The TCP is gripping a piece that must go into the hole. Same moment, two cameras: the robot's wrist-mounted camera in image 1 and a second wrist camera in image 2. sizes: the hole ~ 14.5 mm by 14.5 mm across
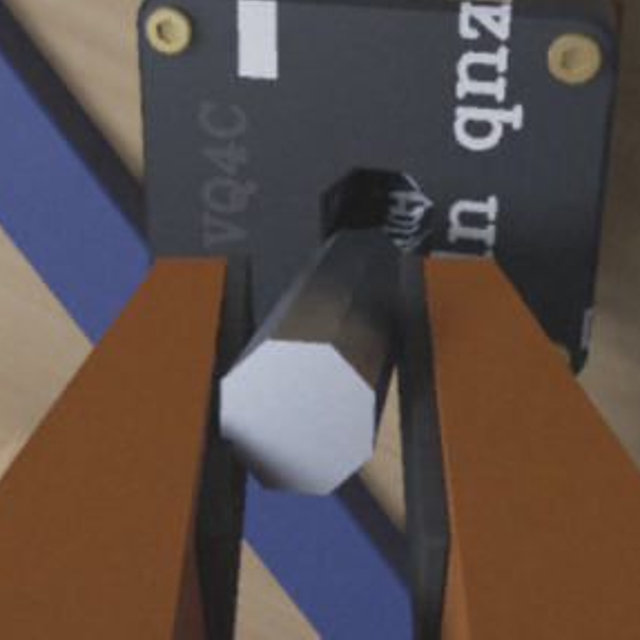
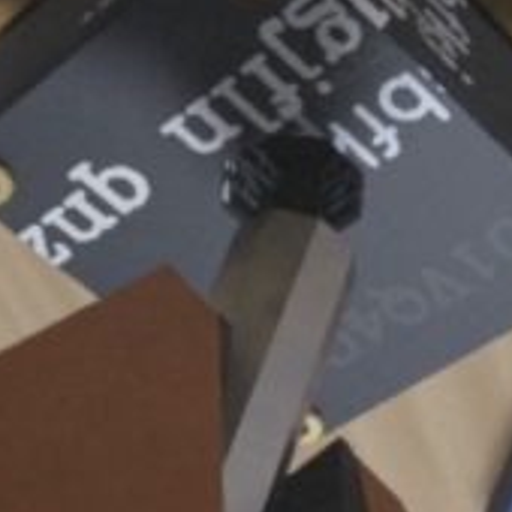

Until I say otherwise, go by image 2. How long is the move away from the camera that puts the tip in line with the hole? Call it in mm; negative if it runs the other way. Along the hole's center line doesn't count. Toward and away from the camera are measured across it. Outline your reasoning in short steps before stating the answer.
Image 2: tip at (296, 254), hole at (292, 190)
Image 1: tip at (361, 279), hole at (377, 222)
Let g be the gap along the axis, d the offset away from image 2's camera, and s the offset to the right in image 2
s ≈ 1.3 mm
In image 2 it looks 6.6 mm out along the axis: 0.63 g + 0.78 d = 6.6
In image 1 it looks 7.3 mm out along the axis: 0.45 g - 0.45 d + 0.77 s = 7.3
Solving: g = 12.4 mm, d = -1.6 mm
Answer: 1.6
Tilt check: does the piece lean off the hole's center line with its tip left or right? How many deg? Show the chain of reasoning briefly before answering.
Tip at (296, 254)
20 mm back along its center line: (236, 407)
If it were straight, that would be at (280, 396)
The difference has a component of 43.0 px left
At about 10.63 px/mm, that's 43.0 / 10.63 = 4.0 mm
Its tail end leans asin(4.0 / 20) = 12° that way, so its tip points right
Answer: Right, 12°
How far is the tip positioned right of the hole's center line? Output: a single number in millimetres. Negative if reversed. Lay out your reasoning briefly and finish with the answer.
Tip at (296, 254), hole at (292, 190)
Gap along the axis ≈ 12.3 mm
Pushed straight in, it lands at (304, 180)
Its miss has a component of 11.3 px right
Scale that way ≈ 8.97 px/mm
Offset = 11.3 / 8.97 = 1.3 mm
Answer: 1.3
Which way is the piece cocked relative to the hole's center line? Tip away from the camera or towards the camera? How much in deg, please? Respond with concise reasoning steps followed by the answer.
If it were straight, the piece would be seen about 42° from end-on
It's seen about 51° from end-on
Its tail end leans 51 - 42 = 9° away from the camera, so its tip points towards the camera
Answer: Towards, 9°
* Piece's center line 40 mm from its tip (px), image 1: (306, 395)
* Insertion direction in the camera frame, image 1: [0.21, -0.32, 0.92]
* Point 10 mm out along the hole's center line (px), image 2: (285, 249)
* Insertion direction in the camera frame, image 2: [0.07, -0.62, 0.78]
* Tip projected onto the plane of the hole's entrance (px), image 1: (377, 236)
